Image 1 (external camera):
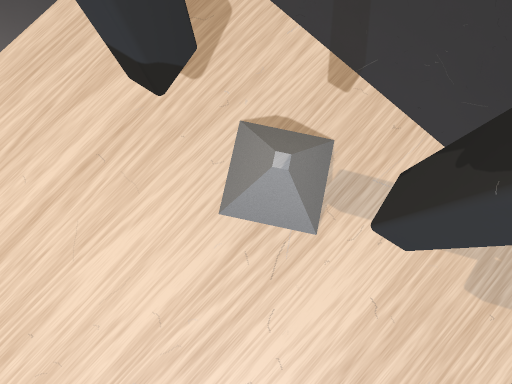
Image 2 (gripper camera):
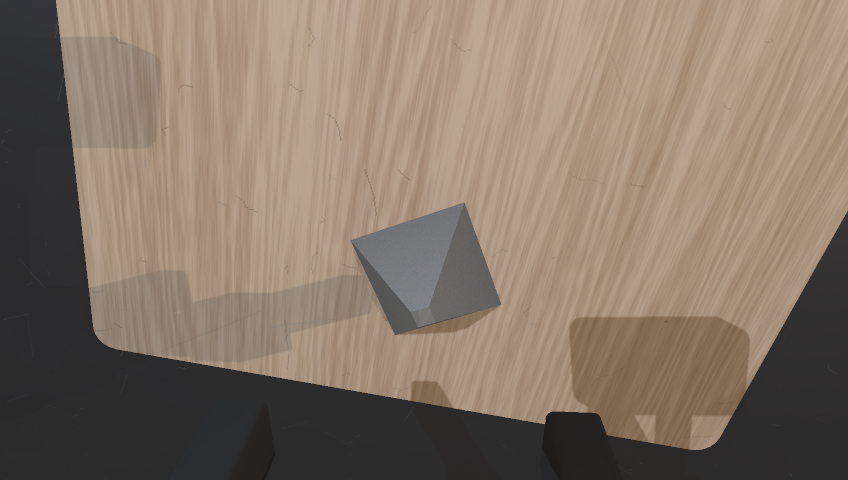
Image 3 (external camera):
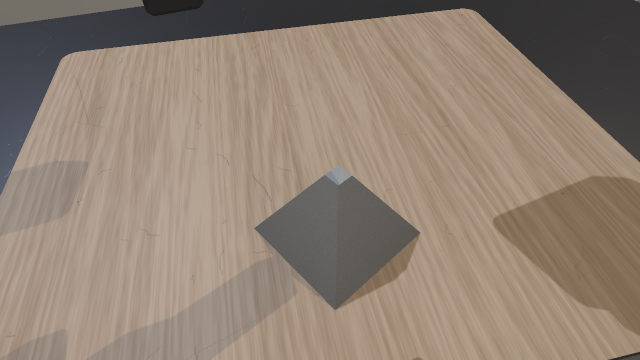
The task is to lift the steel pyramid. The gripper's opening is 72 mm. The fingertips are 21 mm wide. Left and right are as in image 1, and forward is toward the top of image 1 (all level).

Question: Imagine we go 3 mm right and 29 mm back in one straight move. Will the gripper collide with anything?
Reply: No.
